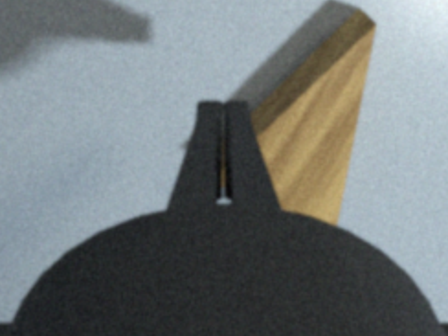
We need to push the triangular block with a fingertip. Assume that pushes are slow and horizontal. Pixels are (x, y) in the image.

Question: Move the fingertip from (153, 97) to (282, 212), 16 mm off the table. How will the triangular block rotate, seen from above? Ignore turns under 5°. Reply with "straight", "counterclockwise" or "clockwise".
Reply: counterclockwise
